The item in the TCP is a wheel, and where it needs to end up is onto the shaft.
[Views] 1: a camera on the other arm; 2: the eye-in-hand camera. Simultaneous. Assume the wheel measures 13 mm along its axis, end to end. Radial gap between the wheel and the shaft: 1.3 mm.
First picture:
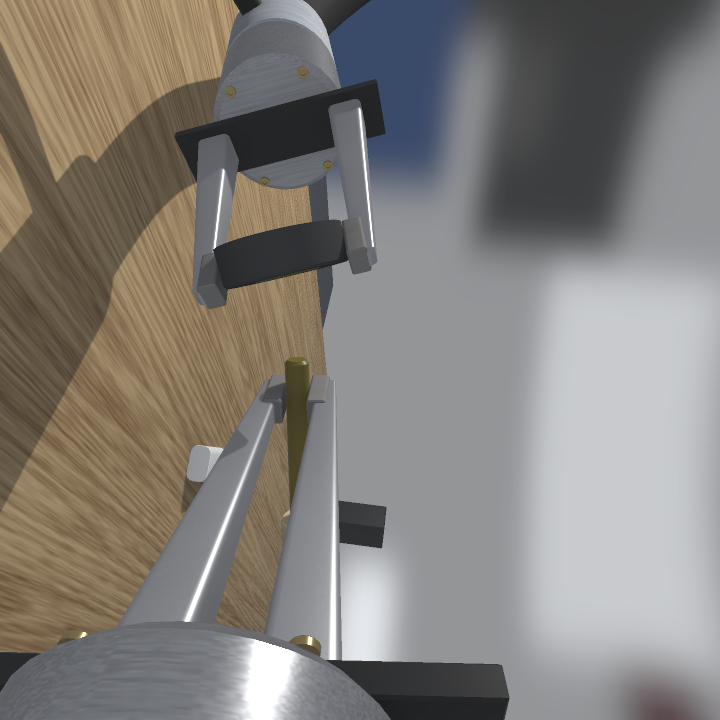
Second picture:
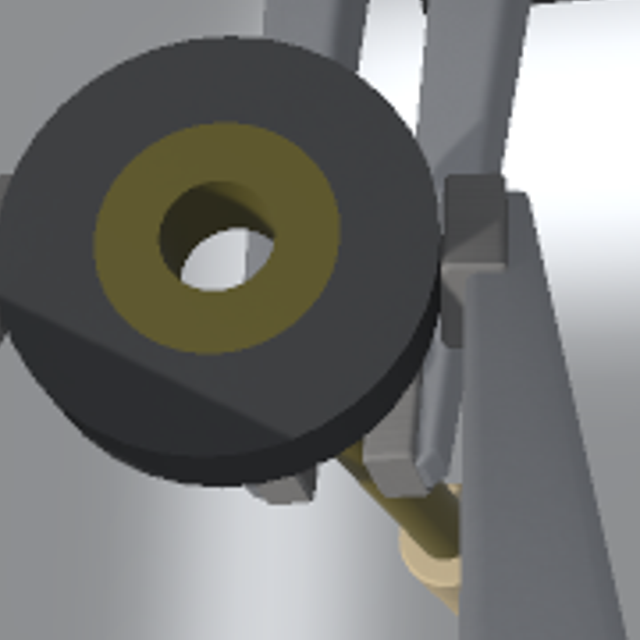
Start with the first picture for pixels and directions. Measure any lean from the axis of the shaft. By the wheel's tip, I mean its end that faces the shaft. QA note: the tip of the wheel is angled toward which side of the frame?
Right
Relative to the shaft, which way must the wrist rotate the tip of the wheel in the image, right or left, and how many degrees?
Left, 13 degrees
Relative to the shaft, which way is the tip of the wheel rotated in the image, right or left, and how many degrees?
Right, 13 degrees
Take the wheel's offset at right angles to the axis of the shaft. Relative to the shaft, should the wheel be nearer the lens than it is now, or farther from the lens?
Nearer
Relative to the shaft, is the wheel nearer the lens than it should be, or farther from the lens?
Farther
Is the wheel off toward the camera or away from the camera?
away from the camera
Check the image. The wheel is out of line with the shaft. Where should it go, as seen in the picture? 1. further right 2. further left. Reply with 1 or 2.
1
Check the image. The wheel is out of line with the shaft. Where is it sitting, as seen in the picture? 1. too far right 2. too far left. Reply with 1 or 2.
2
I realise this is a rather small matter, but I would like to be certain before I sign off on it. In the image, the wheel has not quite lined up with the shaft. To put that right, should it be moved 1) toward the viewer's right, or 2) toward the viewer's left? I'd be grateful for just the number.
1
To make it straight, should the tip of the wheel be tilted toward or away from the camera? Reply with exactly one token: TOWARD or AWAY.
AWAY
